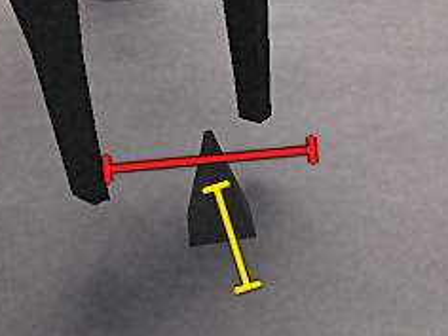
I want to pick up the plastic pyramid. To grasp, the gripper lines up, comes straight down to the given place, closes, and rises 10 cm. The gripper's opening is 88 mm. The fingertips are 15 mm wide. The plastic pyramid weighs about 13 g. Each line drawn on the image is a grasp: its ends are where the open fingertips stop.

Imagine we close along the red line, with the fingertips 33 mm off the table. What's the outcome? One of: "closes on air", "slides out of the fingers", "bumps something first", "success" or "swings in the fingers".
success
